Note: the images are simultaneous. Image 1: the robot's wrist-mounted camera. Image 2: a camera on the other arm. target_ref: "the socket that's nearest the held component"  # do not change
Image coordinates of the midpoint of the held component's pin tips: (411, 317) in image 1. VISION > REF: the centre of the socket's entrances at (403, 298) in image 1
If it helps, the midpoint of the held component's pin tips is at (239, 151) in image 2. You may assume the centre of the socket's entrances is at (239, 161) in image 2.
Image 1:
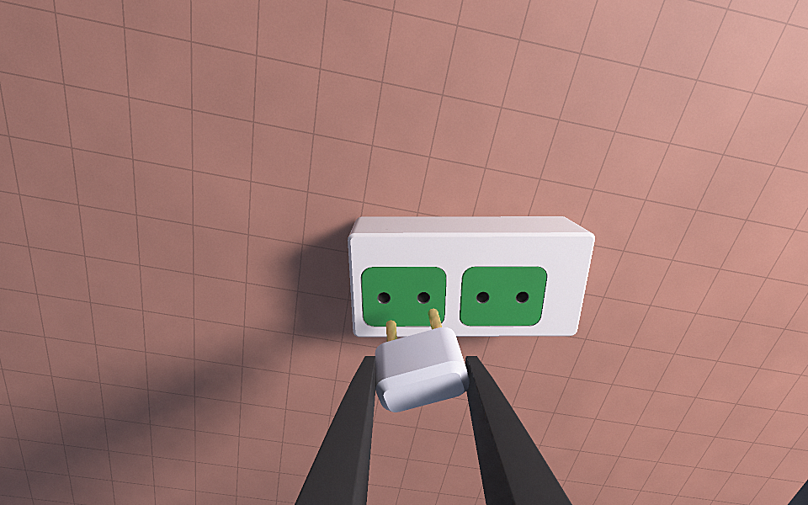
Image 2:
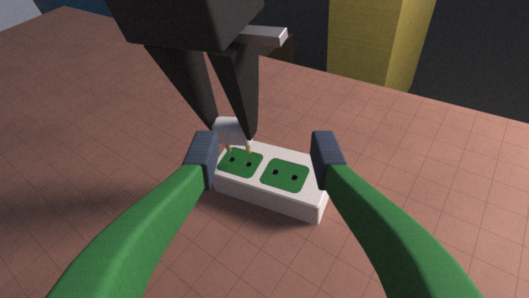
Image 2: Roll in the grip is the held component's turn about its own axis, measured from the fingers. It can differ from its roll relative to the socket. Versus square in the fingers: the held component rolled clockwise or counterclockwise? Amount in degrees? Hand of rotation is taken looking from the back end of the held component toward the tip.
15.6 deg counterclockwise
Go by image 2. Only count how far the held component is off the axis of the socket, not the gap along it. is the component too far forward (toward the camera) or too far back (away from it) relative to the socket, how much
too far forward, 2.9 mm
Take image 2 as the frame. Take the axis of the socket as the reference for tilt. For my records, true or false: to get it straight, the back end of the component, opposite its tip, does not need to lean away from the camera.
False
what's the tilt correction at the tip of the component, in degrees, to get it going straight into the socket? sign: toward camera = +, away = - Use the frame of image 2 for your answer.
+7.2°
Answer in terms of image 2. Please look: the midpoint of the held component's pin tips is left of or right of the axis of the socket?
Right
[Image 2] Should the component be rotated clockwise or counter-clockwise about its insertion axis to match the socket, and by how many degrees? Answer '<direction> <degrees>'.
clockwise 15.8
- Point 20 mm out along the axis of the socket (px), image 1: (404, 319)
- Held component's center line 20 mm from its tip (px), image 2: (235, 138)
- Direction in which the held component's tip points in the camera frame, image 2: [0.10, 0.59, 0.80]
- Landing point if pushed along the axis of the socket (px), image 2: (242, 163)
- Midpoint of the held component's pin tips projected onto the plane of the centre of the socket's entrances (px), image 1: (410, 299)
